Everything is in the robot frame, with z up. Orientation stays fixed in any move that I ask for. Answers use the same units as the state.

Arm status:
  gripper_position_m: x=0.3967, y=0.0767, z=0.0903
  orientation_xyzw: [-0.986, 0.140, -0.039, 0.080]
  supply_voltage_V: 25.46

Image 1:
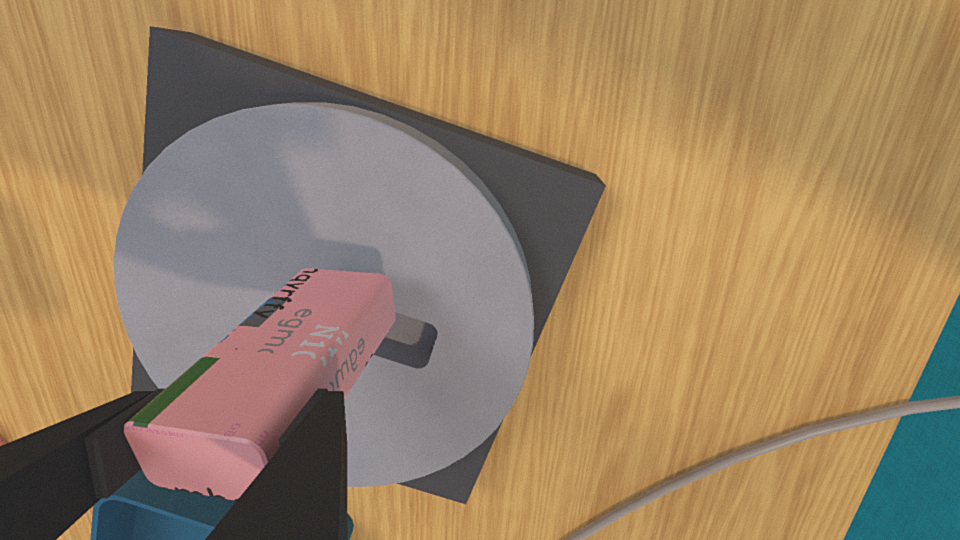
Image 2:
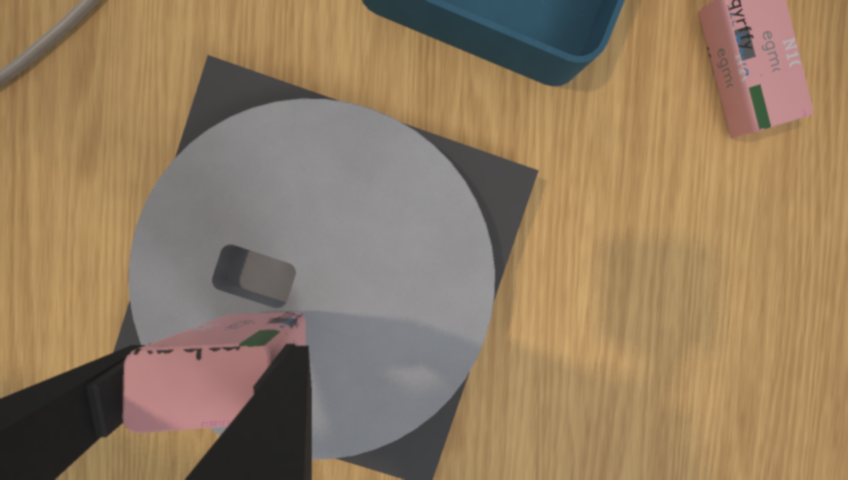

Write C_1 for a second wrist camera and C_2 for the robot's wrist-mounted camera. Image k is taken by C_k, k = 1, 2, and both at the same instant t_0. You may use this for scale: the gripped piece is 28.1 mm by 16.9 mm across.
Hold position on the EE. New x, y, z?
x=0.3967, y=0.0767, z=0.0903

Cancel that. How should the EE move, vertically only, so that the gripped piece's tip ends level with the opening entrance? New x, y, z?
x=0.3967, y=0.0767, z=0.0781
